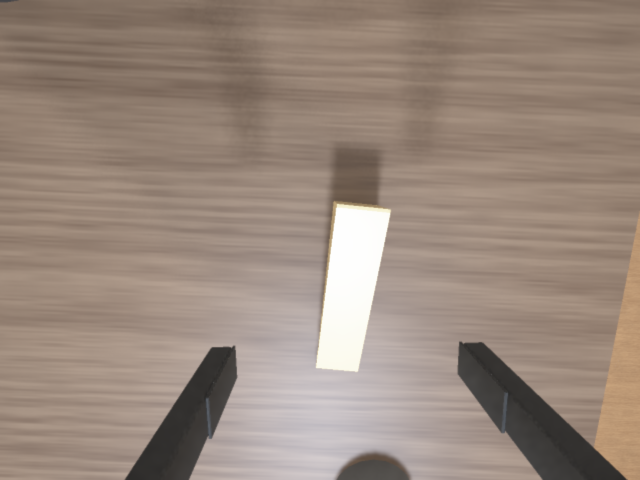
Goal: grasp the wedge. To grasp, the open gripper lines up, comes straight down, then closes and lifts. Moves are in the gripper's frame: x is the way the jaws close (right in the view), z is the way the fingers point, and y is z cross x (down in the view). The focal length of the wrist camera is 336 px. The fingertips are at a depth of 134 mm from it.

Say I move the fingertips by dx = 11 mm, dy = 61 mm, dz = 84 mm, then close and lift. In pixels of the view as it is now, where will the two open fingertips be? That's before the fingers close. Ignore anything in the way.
(288, 380) and (418, 377)

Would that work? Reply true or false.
false
